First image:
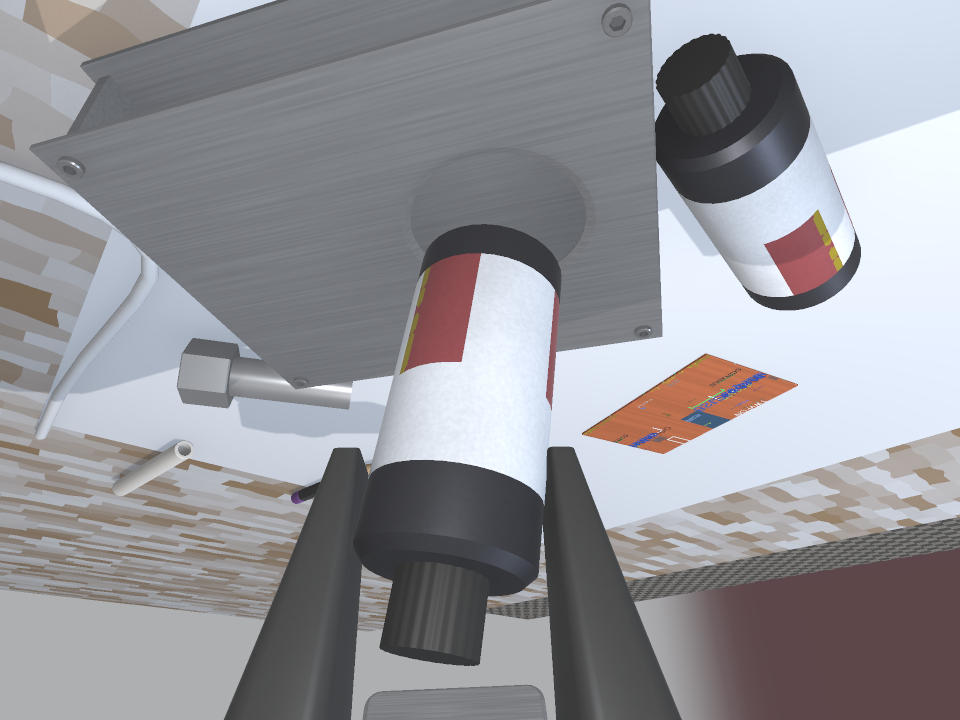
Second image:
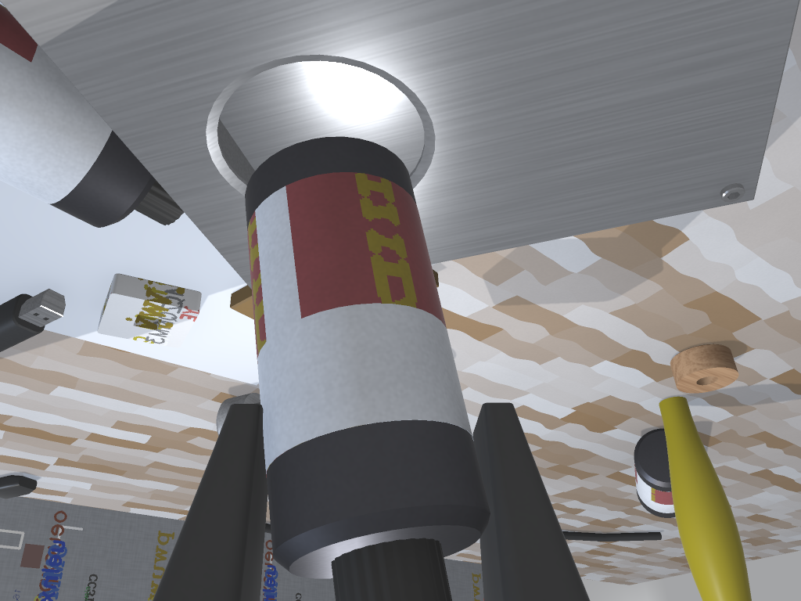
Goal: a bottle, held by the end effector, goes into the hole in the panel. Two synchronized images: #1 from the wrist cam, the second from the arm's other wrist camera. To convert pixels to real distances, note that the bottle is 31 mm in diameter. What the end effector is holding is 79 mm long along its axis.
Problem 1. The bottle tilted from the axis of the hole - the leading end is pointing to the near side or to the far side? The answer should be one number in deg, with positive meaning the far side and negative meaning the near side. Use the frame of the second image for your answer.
0
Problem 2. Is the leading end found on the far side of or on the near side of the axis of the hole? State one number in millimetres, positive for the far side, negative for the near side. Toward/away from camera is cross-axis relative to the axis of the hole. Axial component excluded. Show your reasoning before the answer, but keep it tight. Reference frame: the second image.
The second image: leading end at (328, 188), hole at (322, 148)
The first image: leading end at (492, 269), hole at (498, 227)
Let g be the gap along the axis, d the offset away from the second image's camera, and s the offset to the right in the second image
s ≈ 1.2 mm
In the second image it looks 7.4 mm out along the axis: 0.71 g + 0.7 d = 7.4
In the first image it looks 9.0 mm out along the axis: 0.71 g - 0.7 d - 0.1 s = 9.0
Solving: g = 11.6 mm, d = -1.2 mm
Final answer: -1.2
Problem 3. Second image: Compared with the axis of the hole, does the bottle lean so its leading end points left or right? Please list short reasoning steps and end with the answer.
Leading end at (328, 188)
50 mm back along its center line: (368, 440)
If it were straight, that would be at (325, 442)
The difference has a component of 43.0 px right
At about 6.65 px/mm, that's 43.0 / 6.65 = 6.5 mm
Its tail end leans asin(6.5 / 50) = 7° that way, so its leading end points left
Final answer: Left
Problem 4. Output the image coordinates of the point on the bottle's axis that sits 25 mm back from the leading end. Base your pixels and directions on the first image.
(477, 362)
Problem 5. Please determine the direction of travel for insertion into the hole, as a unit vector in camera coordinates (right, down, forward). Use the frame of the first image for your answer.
[0.01, -0.85, 0.53]
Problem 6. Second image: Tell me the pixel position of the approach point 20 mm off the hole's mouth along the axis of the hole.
(321, 228)
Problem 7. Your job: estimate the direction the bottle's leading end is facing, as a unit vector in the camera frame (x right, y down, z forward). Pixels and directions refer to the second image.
[-0.17, -0.84, 0.51]
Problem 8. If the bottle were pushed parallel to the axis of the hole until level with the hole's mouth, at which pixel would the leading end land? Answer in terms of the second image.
(328, 143)
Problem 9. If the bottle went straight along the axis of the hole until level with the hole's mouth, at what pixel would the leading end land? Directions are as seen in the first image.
(492, 231)
